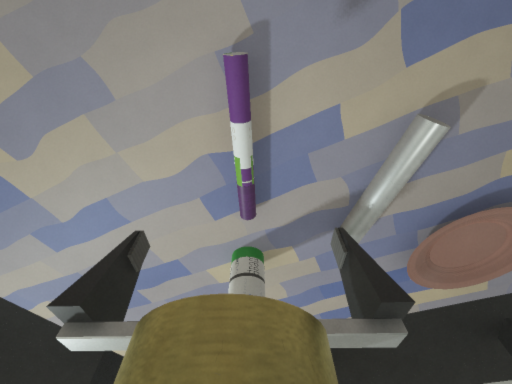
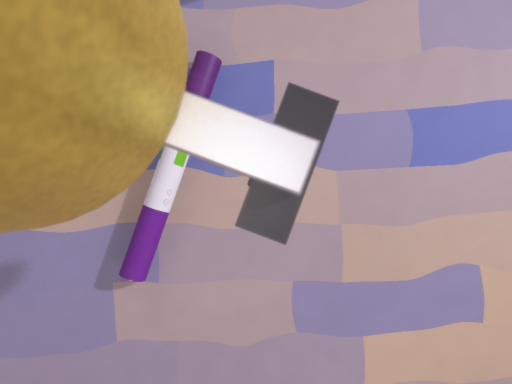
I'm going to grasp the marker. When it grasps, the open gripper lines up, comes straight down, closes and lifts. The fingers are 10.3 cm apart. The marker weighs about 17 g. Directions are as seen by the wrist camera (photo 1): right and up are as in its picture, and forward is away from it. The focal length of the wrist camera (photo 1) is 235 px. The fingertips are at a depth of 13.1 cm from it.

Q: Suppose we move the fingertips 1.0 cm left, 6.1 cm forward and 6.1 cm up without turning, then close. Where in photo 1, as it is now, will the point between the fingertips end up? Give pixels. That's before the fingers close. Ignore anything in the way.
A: [232, 147]

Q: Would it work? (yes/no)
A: yes
